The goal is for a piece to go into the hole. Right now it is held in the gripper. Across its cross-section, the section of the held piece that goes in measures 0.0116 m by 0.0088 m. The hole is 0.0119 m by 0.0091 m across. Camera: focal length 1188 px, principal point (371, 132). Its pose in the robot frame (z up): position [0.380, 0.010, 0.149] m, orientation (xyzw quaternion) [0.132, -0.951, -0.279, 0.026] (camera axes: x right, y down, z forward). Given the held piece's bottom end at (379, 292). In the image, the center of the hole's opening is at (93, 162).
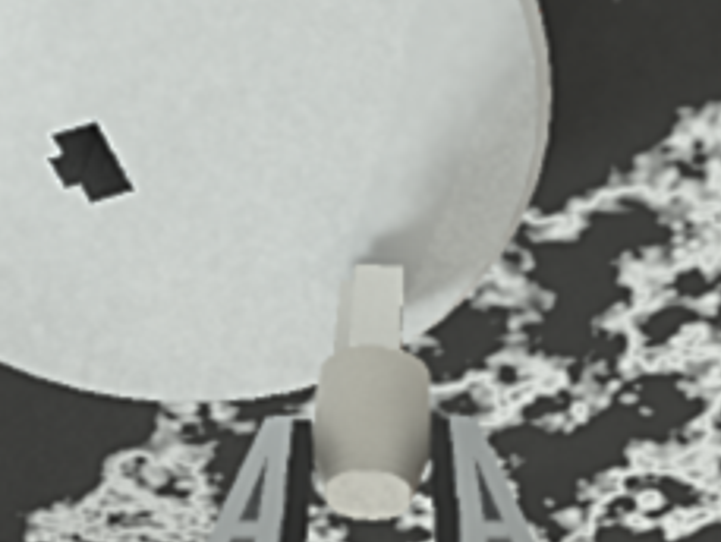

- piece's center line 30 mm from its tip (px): (369, 478)
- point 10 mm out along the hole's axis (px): (76, 206)
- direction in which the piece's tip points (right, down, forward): [0.05, -0.66, 0.75]
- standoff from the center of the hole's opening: 2.3 mm
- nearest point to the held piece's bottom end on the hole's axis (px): (89, 172)
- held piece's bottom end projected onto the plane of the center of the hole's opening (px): (379, 281)
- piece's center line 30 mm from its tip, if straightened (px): (375, 455)
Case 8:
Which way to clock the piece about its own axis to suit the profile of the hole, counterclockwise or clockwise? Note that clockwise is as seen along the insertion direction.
counterclockwise
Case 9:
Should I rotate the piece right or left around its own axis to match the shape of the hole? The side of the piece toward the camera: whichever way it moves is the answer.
left
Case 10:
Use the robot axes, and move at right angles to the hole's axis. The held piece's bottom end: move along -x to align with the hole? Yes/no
no
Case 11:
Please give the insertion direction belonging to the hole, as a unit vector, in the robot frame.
[0.00, 0.00, -1.00]
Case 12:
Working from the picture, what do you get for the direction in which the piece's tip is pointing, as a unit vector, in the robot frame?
[0.02, -0.15, -0.99]
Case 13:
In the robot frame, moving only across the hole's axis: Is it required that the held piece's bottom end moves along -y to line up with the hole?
yes
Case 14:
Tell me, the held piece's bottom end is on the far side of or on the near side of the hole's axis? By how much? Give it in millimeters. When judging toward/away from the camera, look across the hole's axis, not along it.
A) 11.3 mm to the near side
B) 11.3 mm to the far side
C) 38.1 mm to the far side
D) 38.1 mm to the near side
B
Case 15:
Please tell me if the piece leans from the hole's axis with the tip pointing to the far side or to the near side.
near side
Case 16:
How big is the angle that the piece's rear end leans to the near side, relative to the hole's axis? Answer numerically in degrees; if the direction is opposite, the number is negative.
-9
